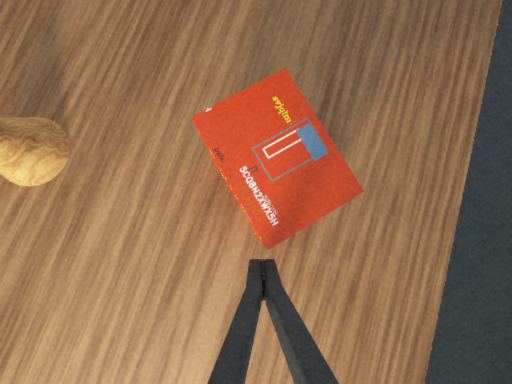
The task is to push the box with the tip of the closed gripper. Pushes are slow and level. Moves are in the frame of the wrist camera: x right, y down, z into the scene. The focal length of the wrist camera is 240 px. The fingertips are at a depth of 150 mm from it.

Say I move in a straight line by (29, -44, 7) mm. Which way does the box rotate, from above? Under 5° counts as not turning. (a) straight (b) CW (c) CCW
c

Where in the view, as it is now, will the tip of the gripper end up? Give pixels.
(305, 198)

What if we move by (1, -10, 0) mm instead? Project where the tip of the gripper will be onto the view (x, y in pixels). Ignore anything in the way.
(262, 253)

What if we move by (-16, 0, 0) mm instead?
(235, 269)

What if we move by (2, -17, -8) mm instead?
(265, 244)

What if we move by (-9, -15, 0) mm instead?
(247, 244)

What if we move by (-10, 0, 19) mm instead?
(246, 260)

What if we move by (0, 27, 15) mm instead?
(261, 301)

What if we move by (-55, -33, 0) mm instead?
(172, 216)

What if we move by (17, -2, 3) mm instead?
(288, 264)
